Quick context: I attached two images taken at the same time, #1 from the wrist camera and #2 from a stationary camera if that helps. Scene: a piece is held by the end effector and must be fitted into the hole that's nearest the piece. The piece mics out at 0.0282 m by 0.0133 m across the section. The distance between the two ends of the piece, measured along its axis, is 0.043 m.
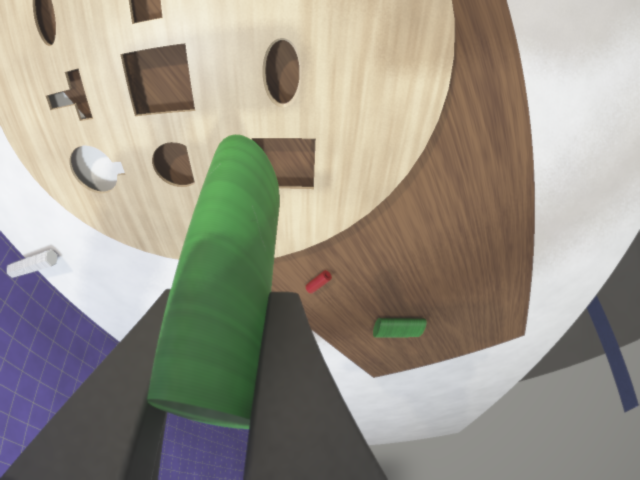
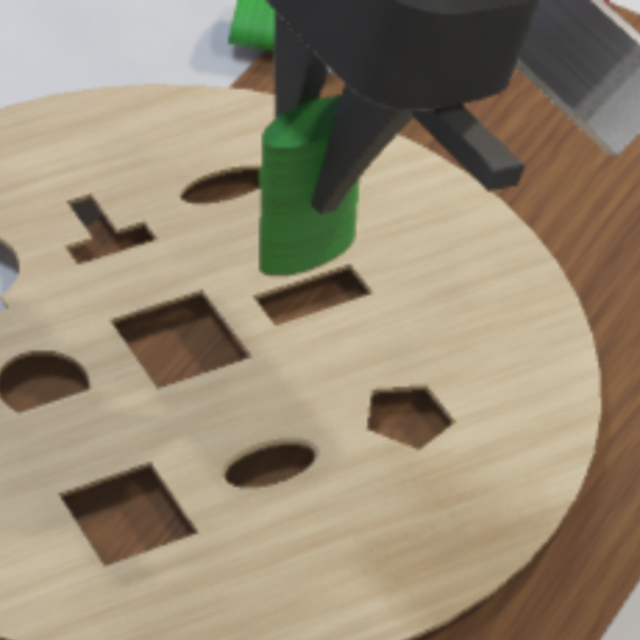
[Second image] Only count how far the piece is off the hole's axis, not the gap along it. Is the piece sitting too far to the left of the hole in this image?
No
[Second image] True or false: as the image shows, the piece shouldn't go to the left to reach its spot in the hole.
False
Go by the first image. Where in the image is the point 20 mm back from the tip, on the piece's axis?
(230, 276)
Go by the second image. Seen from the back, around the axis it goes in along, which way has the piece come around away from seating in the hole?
Counterclockwise
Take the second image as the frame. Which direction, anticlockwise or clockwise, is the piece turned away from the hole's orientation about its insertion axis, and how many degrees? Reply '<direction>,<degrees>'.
anticlockwise,2
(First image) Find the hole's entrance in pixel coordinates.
(282, 73)
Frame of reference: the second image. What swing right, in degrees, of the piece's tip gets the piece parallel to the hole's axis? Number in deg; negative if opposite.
-4
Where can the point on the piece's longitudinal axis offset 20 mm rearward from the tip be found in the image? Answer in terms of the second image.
(310, 192)
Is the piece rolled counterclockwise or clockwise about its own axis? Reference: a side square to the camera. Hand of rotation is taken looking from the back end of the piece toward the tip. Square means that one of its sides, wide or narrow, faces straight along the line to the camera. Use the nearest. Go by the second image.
Counterclockwise
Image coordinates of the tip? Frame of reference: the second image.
(307, 251)
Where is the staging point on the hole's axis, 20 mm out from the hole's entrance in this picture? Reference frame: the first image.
(276, 90)
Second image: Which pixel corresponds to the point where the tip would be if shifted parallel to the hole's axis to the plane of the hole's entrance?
(274, 462)
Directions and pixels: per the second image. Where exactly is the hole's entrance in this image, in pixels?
(270, 463)
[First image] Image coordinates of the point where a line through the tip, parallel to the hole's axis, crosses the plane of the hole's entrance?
(282, 71)
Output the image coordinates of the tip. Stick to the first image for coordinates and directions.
(247, 191)
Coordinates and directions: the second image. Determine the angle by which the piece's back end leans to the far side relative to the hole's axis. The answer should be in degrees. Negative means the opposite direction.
-3
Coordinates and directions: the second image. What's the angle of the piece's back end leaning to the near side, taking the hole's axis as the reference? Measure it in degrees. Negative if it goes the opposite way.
+3
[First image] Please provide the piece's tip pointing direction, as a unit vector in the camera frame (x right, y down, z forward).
[0.00, -0.79, 0.61]
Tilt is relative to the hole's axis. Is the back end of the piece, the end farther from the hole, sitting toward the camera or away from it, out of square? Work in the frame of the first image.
Away from it
